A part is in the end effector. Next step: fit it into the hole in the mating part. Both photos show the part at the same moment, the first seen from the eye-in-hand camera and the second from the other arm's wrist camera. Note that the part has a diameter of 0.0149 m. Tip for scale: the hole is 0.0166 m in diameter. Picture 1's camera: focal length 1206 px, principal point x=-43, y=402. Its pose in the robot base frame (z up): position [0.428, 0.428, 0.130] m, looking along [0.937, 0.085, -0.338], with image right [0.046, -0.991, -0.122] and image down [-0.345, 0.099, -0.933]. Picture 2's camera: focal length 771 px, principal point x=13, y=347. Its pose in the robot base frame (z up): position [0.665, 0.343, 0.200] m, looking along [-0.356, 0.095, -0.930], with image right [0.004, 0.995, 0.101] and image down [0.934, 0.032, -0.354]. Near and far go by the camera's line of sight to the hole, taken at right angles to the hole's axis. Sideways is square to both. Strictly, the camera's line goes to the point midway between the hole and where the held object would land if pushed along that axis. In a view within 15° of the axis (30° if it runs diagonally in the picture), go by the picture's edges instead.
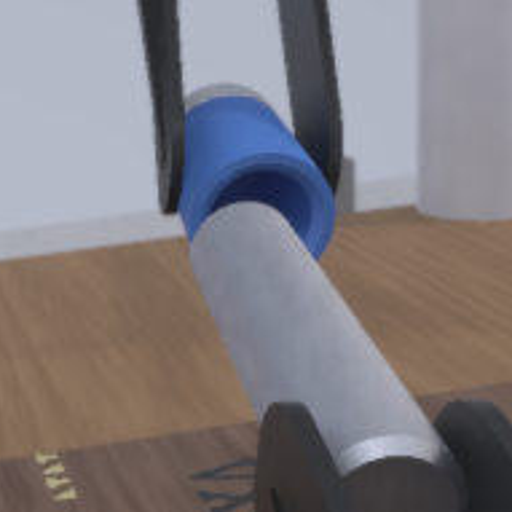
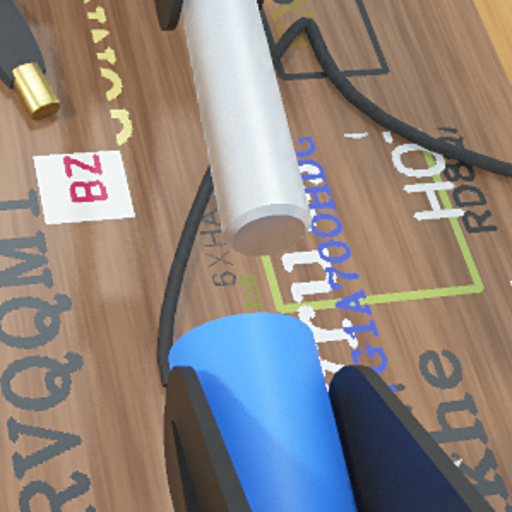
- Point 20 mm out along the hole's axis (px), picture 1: x=288, y=272
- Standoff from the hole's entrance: 20.4 mm
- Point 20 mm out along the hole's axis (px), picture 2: x=221, y=252
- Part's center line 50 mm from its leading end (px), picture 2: x=224, y=34

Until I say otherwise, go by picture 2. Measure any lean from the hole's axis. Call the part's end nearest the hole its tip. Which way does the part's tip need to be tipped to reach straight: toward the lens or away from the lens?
Toward the lens, by 2°.

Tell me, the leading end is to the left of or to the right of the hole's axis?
Right

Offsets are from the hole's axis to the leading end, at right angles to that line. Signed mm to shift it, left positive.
8.3 mm
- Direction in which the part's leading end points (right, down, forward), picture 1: [0.02, -0.45, 0.89]
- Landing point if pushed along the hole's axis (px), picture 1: x=217, y=200
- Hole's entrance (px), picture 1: x=262, y=223
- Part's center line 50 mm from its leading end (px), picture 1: x=329, y=407
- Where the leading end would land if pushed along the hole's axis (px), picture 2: x=291, y=337
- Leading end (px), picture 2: x=268, y=236
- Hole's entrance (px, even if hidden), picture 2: x=239, y=350

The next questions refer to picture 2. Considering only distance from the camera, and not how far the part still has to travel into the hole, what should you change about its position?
Move it farther from the camera
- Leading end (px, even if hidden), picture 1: x=240, y=249

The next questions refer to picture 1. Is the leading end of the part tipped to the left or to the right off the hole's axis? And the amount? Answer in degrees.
Left, 1°
